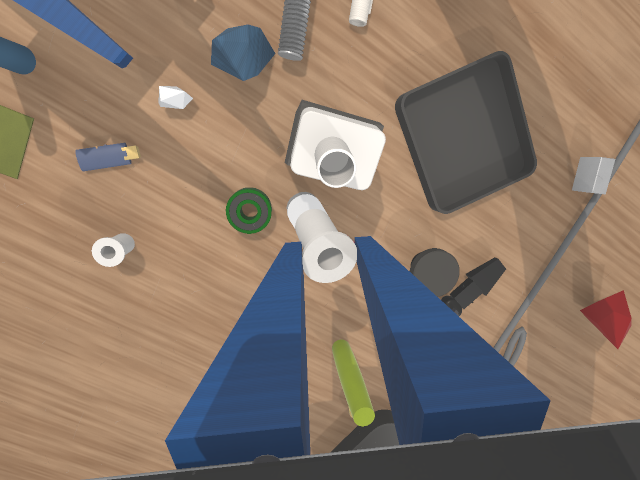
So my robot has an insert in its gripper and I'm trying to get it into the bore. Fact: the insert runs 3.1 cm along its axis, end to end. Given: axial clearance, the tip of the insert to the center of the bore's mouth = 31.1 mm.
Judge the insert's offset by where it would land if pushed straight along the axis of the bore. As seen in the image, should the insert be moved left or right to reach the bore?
Right

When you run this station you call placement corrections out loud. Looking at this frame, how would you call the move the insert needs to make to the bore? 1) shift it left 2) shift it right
2

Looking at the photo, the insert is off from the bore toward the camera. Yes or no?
No

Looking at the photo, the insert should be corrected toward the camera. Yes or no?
Yes

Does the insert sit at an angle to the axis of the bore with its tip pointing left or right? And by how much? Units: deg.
10.4 degrees left

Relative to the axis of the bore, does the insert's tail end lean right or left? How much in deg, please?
10.4 degrees right

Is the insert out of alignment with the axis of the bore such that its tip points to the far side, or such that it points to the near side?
near side

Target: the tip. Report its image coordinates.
[313, 225]

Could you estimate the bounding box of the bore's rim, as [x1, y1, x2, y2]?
[319, 151, 354, 185]

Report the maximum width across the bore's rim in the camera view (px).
35

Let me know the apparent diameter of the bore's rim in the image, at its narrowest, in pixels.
33

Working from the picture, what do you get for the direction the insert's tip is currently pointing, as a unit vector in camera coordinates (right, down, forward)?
[-0.27, -0.49, 0.83]

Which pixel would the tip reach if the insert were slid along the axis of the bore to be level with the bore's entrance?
[311, 201]

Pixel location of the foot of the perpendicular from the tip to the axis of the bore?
[343, 188]

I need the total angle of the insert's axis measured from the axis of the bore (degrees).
11.2
